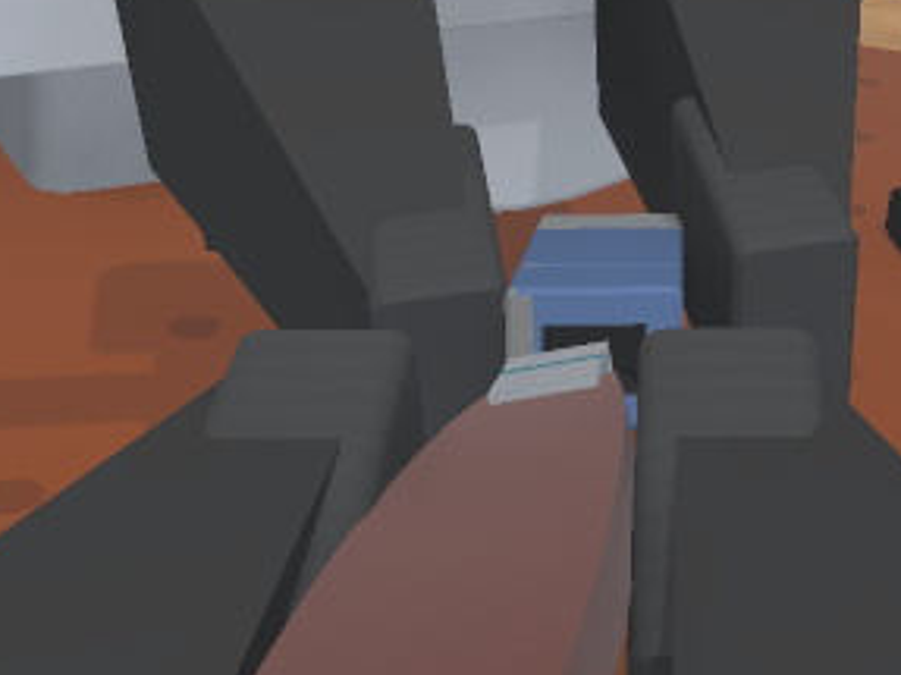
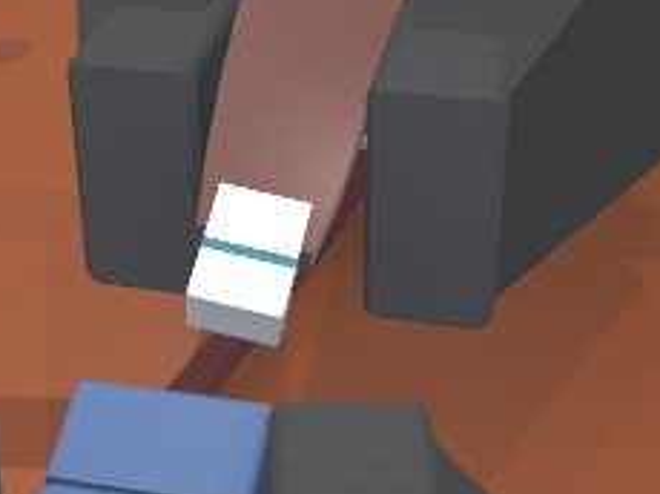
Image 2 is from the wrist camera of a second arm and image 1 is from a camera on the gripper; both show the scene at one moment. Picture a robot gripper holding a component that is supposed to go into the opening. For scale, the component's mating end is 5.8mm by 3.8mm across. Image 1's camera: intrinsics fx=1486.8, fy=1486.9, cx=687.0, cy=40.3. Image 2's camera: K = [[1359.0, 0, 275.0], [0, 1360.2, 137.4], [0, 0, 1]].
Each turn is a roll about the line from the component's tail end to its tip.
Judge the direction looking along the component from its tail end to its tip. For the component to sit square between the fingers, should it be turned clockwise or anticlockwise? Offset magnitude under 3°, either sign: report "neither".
clockwise
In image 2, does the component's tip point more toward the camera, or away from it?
toward
